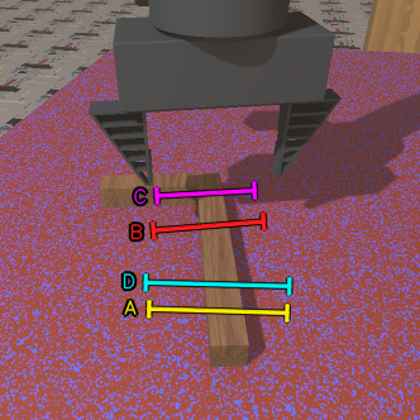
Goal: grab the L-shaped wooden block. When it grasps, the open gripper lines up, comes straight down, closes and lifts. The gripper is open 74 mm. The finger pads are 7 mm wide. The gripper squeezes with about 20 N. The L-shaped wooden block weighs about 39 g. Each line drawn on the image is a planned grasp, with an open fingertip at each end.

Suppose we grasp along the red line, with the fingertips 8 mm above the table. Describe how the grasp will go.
It's held firmly, and lifts cleanly.
